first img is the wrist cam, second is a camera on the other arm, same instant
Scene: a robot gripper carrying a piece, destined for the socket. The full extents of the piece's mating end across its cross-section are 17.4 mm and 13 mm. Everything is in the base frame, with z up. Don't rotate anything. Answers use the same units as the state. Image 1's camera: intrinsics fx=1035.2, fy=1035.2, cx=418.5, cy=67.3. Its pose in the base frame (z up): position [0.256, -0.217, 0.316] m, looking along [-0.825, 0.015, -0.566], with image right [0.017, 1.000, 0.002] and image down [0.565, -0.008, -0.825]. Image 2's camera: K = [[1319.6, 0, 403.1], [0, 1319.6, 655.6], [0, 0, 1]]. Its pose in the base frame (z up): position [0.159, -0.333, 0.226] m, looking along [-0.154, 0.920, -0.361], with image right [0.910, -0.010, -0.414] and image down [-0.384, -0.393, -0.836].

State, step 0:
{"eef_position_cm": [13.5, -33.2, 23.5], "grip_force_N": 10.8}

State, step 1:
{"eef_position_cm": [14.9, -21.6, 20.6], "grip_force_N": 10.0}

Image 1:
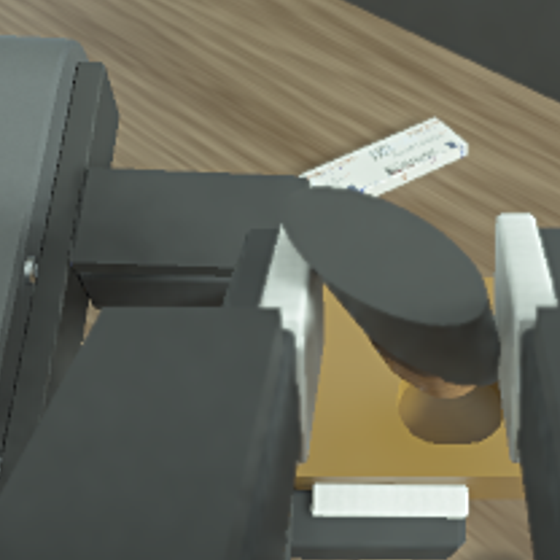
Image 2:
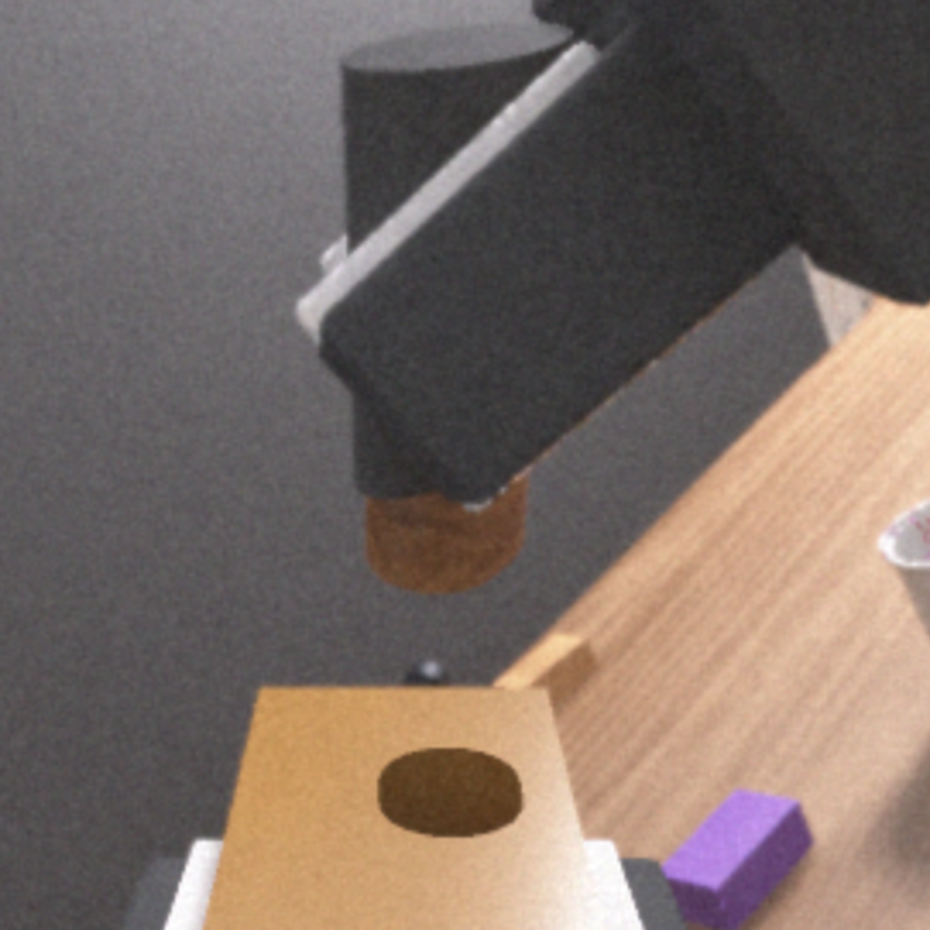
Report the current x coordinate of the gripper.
14.9

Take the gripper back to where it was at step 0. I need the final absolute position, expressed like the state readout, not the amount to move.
[13.5, -33.2, 23.5]

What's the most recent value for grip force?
10.0 N
